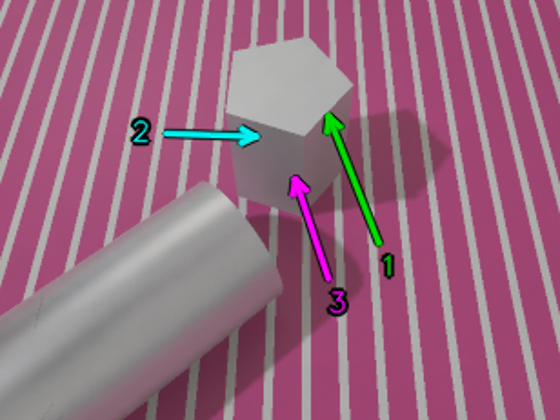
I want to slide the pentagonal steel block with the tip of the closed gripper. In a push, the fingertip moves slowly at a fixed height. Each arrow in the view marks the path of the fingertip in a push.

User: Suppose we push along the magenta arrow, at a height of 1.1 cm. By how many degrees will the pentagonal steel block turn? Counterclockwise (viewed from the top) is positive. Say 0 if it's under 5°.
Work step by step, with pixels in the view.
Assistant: The push goes from (328, 278) to (295, 178).
In the view, it goes mostly up.
The center of mass is at (285, 130). Projected to the push's height, it's at (285, 150).
The push's line passes through the center of mass.
Pushing up, through the center of mass, slides it with almost no turn.
Answer: 0
